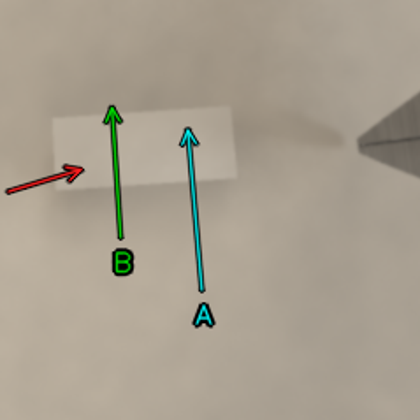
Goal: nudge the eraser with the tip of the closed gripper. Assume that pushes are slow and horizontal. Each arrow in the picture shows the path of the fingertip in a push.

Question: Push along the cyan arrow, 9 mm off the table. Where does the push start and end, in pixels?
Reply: From (201, 290) to (187, 130)

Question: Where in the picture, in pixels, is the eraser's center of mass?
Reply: (143, 148)

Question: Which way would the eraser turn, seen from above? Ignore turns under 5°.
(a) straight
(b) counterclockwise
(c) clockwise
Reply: b
